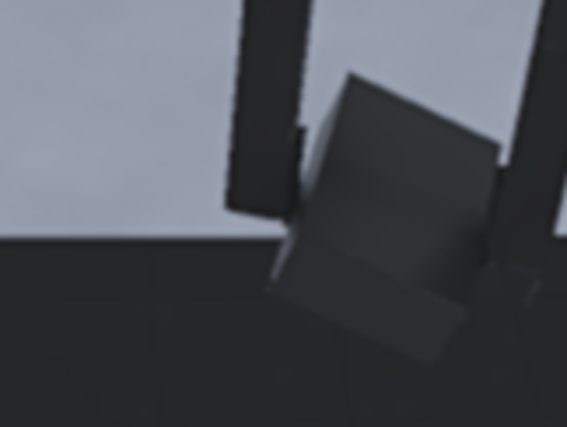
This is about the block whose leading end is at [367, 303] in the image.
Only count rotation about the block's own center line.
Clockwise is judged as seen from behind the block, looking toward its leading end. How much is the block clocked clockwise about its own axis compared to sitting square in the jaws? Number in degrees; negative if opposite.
-17

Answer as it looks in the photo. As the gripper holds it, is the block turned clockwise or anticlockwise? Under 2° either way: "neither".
clockwise

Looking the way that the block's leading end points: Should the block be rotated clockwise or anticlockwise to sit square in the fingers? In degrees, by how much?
17° clockwise

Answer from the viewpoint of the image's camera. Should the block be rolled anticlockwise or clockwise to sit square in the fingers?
anticlockwise
